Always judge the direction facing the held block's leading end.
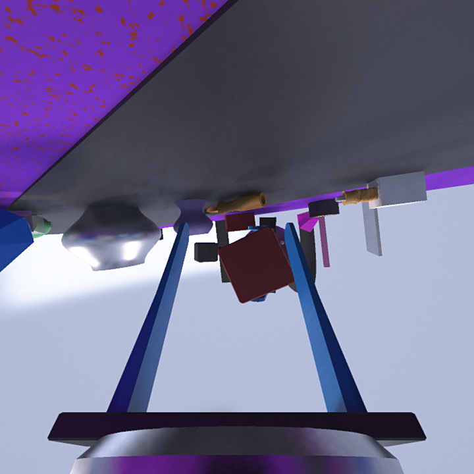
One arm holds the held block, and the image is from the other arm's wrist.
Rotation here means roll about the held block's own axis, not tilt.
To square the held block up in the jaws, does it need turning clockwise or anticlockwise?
Clockwise

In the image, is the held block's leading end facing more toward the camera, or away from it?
Toward

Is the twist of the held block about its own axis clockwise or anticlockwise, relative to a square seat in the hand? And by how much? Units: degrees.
26° anticlockwise
